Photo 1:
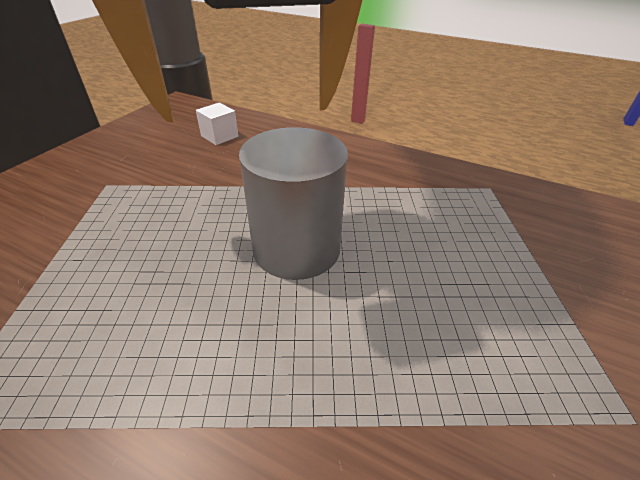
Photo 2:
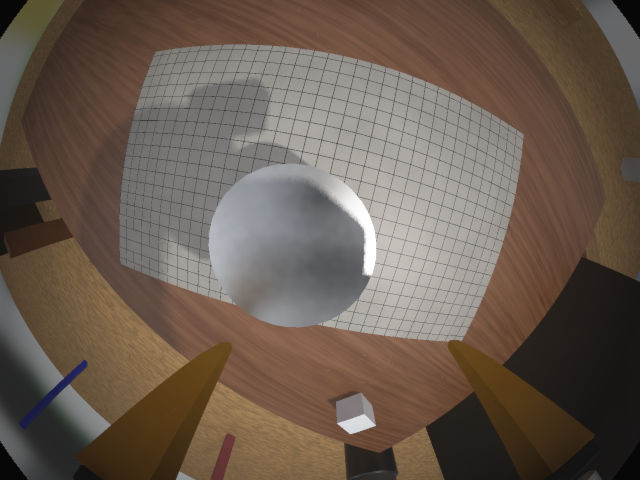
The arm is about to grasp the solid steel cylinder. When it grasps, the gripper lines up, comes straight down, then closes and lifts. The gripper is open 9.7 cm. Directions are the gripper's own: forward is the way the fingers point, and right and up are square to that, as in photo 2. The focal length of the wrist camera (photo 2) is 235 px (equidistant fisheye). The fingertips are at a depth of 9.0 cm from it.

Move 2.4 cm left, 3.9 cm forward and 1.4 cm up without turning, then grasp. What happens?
It slips out as the fingers close.

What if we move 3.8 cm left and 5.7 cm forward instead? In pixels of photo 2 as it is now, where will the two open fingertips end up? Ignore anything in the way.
[208, 287] and [353, 293]

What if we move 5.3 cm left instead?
[141, 327] and [333, 352]

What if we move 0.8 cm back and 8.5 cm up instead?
[203, 130] and [489, 143]

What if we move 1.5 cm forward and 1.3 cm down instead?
[245, 347] and [430, 346]

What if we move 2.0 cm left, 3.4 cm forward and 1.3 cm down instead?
[223, 324] and [387, 329]

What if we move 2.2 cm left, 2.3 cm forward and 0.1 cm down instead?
[208, 317] and [391, 323]

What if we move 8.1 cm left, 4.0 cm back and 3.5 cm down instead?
[94, 404] and [261, 467]

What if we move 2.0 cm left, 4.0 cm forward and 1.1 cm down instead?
[226, 316] and [385, 321]
